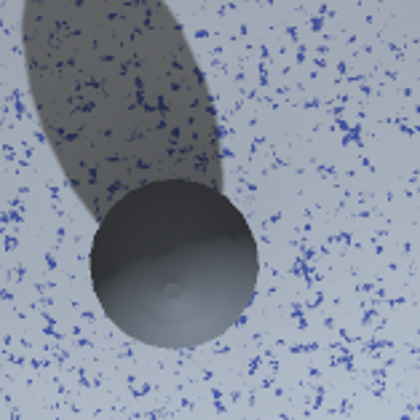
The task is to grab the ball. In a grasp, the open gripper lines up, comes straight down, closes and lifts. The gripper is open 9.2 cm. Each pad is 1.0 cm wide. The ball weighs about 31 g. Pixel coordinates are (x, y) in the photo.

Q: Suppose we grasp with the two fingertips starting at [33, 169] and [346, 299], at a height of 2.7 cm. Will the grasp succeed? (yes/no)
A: yes
